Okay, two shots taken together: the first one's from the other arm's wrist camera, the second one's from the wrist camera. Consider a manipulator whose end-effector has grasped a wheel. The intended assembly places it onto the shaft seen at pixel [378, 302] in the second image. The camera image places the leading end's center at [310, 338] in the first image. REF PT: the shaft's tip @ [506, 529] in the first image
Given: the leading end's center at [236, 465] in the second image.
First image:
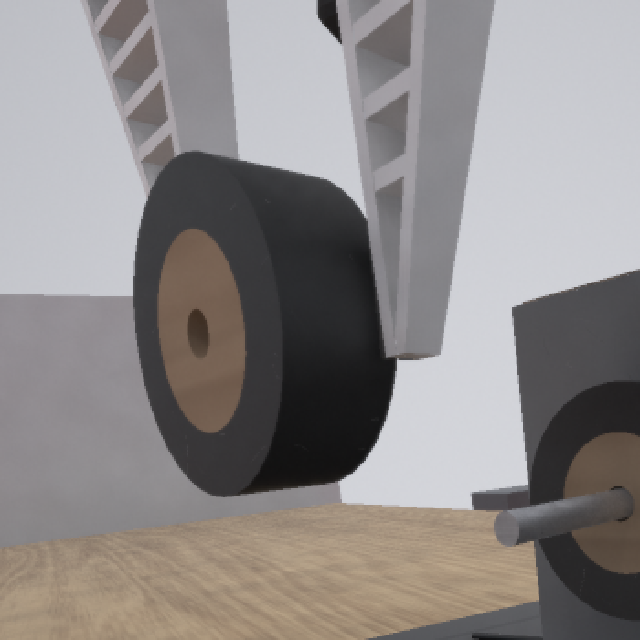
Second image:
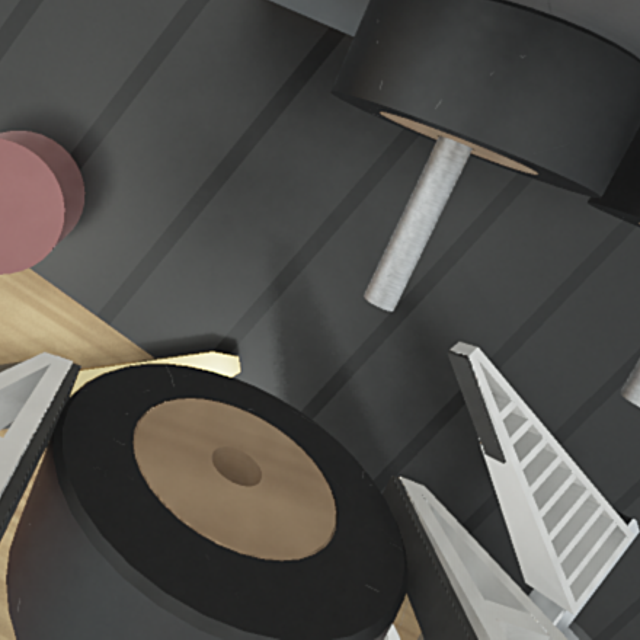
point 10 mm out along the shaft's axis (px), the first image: [461, 539]
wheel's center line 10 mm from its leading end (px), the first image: [252, 336]
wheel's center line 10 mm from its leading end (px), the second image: [208, 527]
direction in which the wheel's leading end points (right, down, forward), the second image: [0.38, -0.91, -0.18]
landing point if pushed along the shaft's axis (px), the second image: [292, 343]
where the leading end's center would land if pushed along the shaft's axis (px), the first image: [400, 341]

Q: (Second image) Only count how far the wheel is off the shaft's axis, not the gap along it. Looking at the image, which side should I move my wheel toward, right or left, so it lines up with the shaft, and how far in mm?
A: Right, 8.7 mm

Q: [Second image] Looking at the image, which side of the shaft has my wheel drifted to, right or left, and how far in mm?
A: Left, 8.7 mm

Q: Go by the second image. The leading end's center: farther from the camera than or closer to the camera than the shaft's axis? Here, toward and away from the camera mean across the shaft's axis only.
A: closer

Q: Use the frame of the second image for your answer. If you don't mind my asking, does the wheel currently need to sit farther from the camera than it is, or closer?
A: farther

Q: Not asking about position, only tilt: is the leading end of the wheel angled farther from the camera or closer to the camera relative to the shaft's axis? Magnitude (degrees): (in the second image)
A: 0 degrees

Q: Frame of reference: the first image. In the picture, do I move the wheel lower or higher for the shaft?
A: Move it lower in the picture.
